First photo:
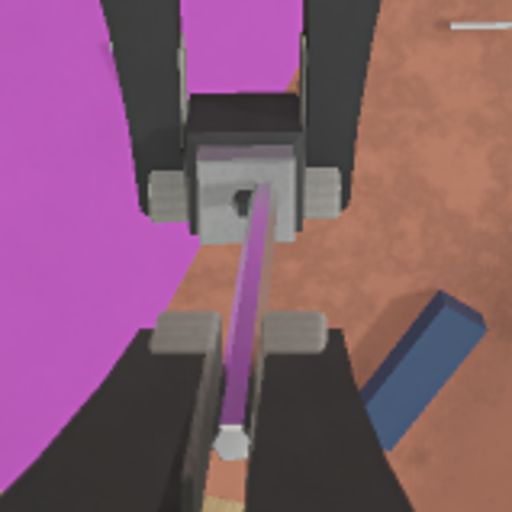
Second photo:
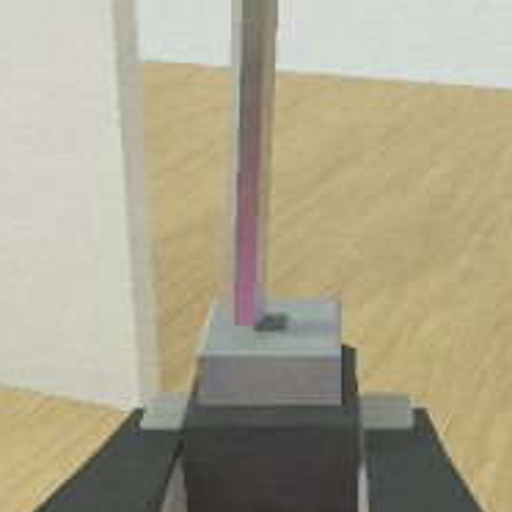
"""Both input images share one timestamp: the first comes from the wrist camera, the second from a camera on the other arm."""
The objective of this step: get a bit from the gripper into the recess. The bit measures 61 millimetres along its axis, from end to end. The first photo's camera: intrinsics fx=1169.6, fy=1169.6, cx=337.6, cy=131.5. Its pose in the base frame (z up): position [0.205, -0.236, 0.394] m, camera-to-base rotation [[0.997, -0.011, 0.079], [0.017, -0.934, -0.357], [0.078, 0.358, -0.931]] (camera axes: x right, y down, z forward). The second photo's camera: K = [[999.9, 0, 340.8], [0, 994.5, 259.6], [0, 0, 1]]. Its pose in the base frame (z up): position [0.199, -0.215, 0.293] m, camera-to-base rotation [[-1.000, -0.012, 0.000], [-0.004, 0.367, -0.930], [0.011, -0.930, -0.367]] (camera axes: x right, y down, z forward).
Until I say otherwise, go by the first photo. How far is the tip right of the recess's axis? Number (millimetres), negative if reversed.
2.5
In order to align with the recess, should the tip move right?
no
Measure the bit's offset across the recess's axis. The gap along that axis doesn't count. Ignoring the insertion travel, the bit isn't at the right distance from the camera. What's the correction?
Move it farther from the camera.
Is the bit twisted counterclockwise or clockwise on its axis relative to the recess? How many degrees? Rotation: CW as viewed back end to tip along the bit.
Hard to tell from this view: somewhere between 2° clockwise and 28° counterclockwise. A closer look or another angle would help.
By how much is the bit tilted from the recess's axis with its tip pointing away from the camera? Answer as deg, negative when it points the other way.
5
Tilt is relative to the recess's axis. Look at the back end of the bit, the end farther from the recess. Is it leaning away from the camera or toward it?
Toward it
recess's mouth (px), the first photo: (246, 203)
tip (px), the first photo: (265, 193)
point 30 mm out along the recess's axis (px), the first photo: (250, 319)
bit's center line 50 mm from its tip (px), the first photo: (241, 377)
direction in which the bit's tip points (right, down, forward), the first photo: [-0.02, -0.27, 0.96]
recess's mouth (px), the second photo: (273, 322)
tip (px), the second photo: (244, 318)
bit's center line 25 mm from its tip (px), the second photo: (253, 46)
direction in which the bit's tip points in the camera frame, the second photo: [-0.07, 0.89, 0.45]
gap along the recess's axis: 1.3 mm
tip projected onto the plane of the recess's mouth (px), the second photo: (245, 331)
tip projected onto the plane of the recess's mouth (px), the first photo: (264, 189)
